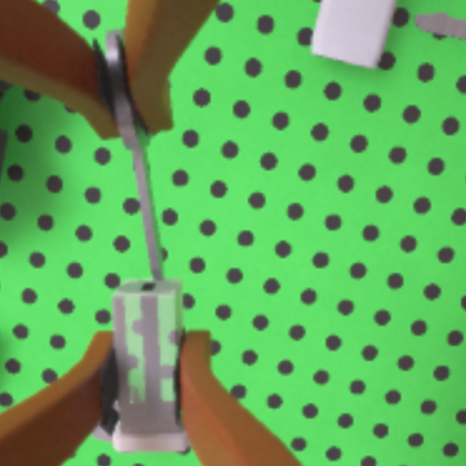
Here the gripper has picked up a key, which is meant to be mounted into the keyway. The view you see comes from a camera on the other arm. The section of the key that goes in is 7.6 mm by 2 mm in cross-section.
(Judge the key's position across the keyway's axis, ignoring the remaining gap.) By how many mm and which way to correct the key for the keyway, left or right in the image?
2 mm left
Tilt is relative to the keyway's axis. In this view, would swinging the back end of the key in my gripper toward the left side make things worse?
Yes
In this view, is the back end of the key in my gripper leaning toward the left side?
Yes
